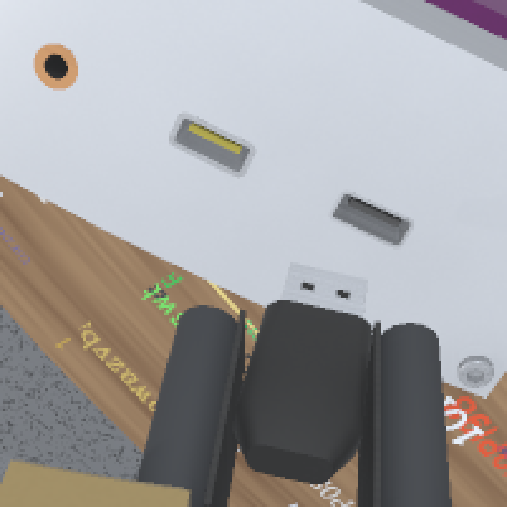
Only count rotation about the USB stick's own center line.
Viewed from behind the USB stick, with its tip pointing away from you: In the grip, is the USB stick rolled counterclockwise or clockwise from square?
Clockwise

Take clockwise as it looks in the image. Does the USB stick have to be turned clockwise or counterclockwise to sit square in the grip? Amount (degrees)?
Counterclockwise, 7°

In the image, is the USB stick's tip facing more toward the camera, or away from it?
Away

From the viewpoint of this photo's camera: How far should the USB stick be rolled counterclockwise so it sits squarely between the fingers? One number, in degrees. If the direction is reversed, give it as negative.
7
